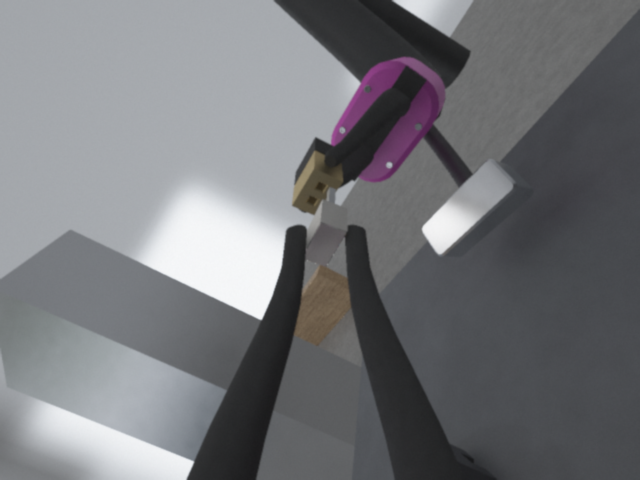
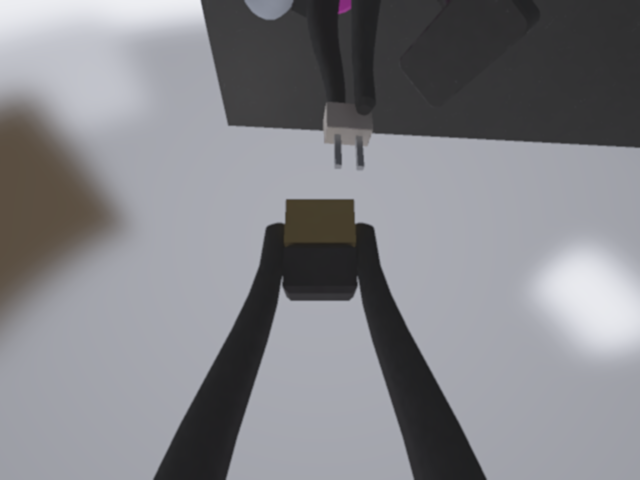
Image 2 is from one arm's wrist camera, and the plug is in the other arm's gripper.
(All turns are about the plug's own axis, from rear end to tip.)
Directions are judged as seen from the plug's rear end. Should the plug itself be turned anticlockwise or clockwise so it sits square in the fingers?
anticlockwise
